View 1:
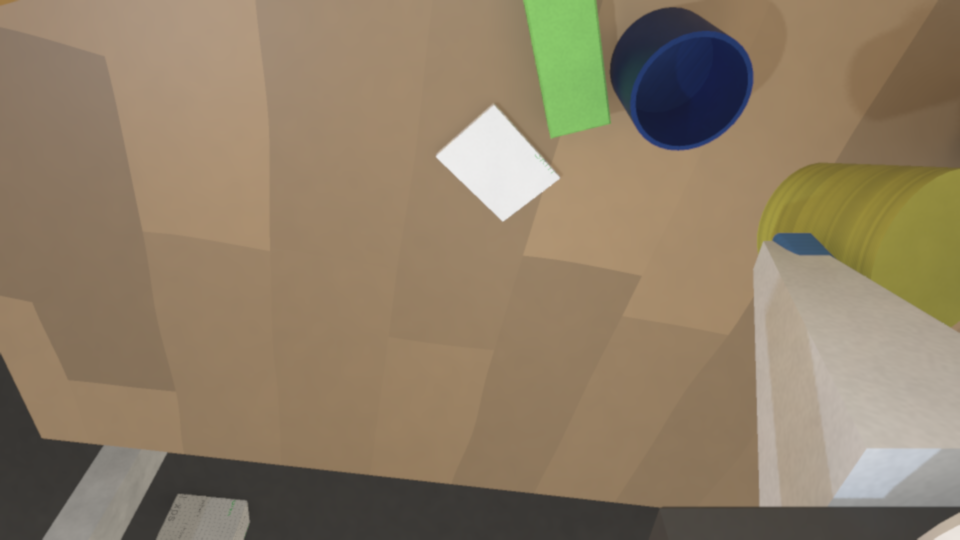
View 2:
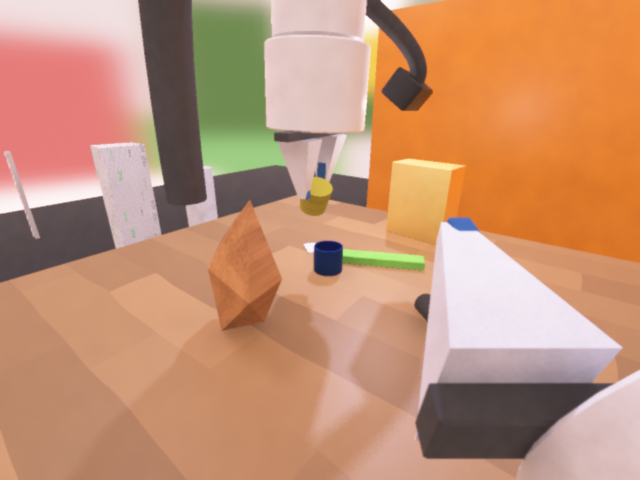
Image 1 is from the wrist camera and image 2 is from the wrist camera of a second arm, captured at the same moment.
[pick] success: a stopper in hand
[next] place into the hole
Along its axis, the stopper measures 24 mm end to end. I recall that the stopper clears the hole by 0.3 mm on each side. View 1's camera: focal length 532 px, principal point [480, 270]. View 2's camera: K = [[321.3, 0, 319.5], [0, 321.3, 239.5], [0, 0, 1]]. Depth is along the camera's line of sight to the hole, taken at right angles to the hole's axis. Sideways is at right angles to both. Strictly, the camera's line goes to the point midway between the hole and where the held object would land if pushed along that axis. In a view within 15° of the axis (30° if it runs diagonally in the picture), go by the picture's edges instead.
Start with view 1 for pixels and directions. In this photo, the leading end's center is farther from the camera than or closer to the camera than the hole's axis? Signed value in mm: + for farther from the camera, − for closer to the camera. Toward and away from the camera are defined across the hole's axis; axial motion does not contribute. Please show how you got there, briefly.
View 1: leading end at [809, 226], hole at [691, 94]
View 2: leading end at [312, 207], hole at [328, 246]
Let g be the gap along the axis, d the offset away from view 1's camera, and s the offset to the right in view 1
s ≈ -0.5 mm
In view 1 it looks 34.1 mm out along the axis: 0.46 g + 0.89 d = 34.1
In view 2 it looks 35.3 mm out along the axis: 0.92 g - 0.17 d - 0.36 s = 35.3
Solving: g = 41.3 mm, d = 17.0 mm
Final answer: 17.0

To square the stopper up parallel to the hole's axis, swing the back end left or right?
Left
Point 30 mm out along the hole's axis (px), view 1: [739, 146]
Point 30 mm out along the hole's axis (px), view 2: [329, 216]
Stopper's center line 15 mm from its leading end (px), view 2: [315, 194]
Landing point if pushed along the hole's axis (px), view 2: [312, 248]
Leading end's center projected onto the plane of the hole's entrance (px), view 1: [728, 139]

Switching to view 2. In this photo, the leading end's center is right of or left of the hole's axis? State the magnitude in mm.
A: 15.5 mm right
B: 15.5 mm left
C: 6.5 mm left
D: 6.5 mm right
B

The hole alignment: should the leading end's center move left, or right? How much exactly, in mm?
15.5 mm right
